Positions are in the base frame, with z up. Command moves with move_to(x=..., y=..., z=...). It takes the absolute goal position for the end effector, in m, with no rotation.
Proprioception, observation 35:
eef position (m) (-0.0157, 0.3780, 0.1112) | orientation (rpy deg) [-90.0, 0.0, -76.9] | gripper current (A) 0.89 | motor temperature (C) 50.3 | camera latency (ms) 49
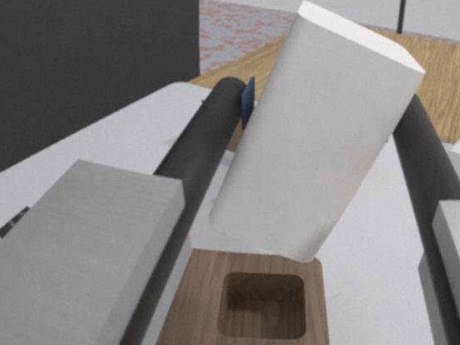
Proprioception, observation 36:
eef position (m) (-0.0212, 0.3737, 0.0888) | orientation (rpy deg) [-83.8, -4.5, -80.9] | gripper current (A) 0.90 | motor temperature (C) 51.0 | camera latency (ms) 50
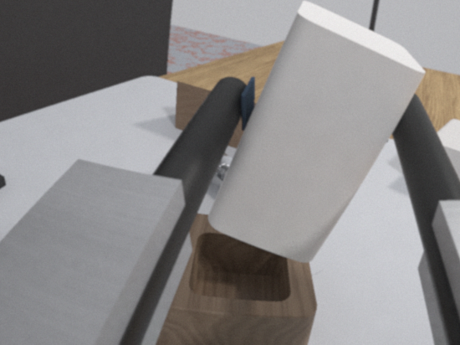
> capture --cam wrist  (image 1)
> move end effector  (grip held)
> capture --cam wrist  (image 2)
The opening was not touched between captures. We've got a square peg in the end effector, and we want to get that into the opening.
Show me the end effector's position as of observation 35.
(-0.0157, 0.3780, 0.1112)
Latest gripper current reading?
0.90 A
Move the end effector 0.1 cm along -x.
move_to(x=-0.0222, y=0.3737, z=0.0888)
